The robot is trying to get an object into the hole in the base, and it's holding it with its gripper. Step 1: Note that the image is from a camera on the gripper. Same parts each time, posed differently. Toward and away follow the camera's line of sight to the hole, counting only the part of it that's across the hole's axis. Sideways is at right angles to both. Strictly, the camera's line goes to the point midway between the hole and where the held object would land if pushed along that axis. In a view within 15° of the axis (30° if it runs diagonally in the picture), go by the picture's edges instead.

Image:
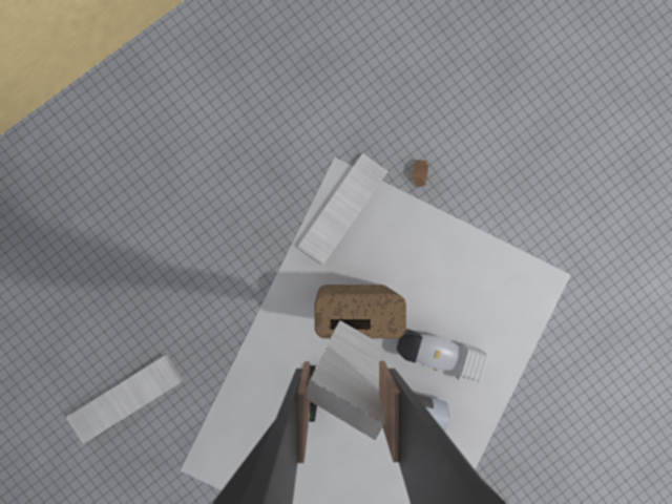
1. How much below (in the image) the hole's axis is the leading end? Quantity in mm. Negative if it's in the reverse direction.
-2
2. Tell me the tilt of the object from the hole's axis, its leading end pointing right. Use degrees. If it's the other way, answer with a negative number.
7
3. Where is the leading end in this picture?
x=357, y=336

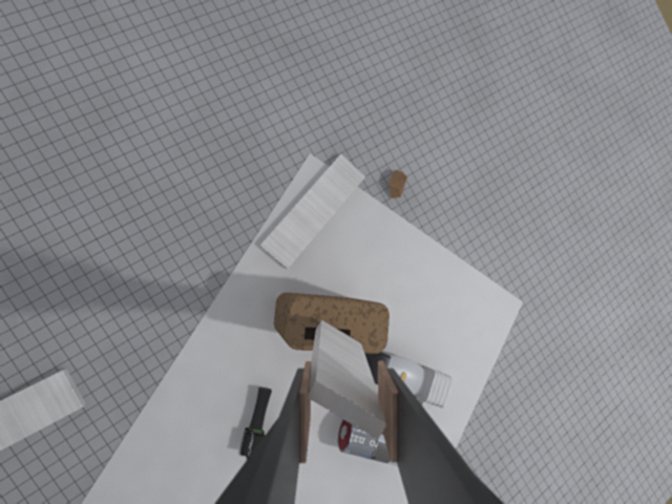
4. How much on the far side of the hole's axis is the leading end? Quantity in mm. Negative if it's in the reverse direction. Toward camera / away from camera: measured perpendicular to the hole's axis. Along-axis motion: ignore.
4
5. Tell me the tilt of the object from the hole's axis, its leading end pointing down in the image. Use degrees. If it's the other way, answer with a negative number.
-11
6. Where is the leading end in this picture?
x=338, y=336

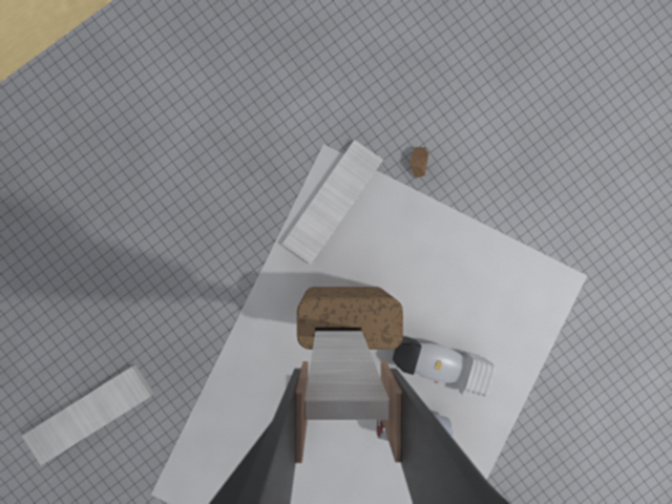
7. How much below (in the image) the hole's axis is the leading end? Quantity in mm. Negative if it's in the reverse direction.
0
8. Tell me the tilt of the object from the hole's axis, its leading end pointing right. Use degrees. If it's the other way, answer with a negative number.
0
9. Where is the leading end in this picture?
x=338, y=336

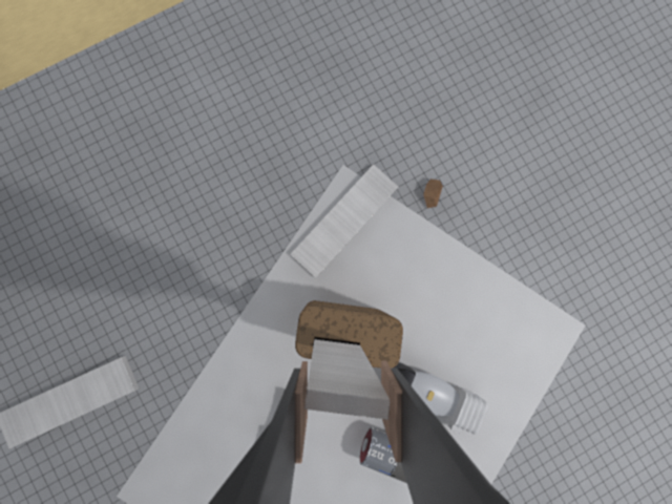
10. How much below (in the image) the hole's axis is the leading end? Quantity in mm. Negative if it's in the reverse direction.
0
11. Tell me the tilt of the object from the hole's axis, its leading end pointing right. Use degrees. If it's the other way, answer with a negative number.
0
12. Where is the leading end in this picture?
x=336, y=348

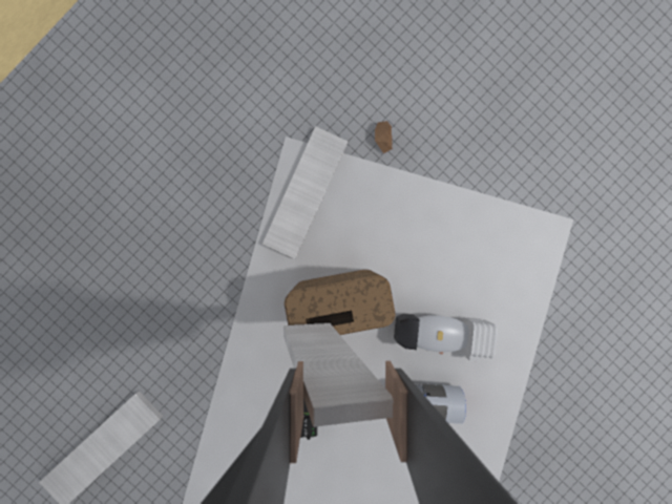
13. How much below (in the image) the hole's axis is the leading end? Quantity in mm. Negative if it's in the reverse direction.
4
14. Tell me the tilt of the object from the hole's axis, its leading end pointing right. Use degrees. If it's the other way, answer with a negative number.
-12
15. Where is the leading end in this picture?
x=306, y=329

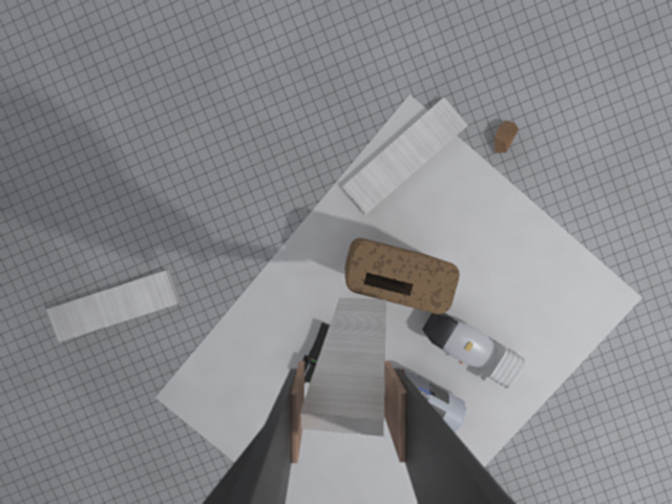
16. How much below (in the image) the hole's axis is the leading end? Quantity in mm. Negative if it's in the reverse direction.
10
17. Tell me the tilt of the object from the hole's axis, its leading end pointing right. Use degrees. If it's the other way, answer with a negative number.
7
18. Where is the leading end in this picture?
x=362, y=303

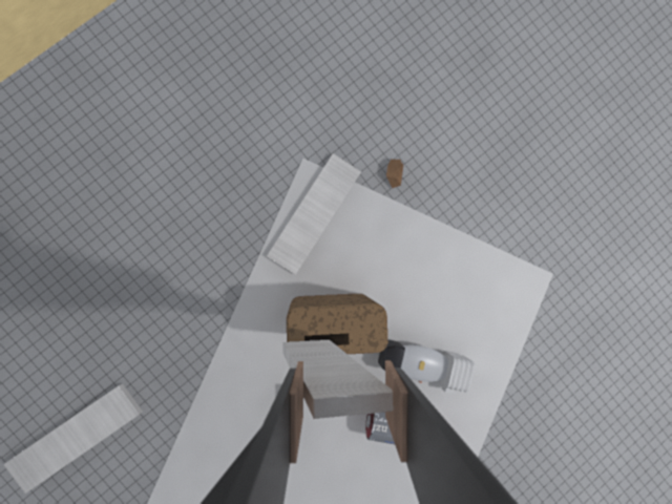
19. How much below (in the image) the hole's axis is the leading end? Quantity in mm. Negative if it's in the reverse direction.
-1
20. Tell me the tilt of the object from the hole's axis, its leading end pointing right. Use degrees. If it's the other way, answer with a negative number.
-9
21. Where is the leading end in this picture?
x=306, y=346

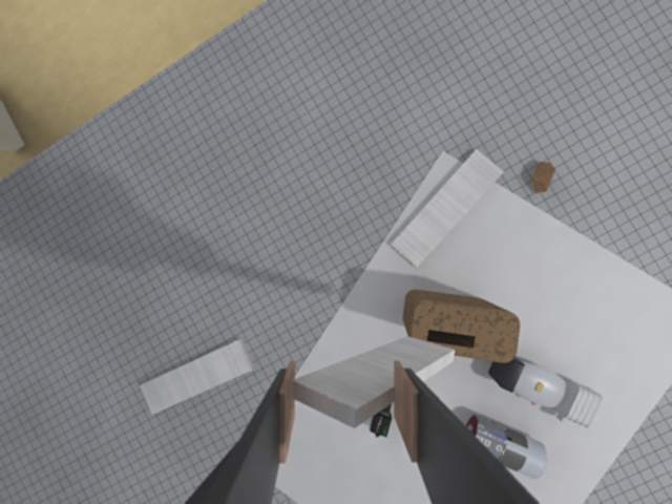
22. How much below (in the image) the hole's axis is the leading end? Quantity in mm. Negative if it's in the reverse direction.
-1
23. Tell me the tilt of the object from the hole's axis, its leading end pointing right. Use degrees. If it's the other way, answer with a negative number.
28
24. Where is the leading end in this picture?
x=429, y=348
